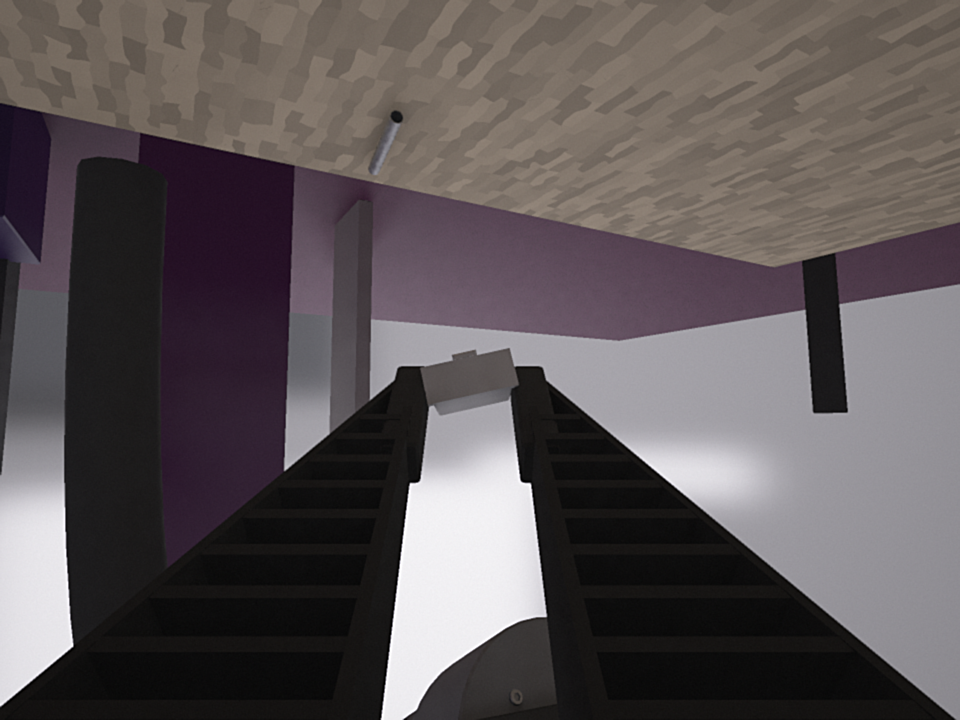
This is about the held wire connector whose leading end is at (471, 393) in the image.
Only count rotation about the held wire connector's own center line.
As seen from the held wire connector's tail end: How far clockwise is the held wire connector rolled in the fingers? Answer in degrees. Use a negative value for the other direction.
-12.6
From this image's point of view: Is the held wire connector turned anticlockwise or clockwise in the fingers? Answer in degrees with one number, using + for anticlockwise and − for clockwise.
+12.6
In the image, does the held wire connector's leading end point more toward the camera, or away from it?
Away
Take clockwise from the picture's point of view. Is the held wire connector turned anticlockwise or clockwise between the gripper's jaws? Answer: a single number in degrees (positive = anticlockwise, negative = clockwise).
+12.6
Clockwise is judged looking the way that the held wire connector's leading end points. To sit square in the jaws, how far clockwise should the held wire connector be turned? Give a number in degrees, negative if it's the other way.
+12.6
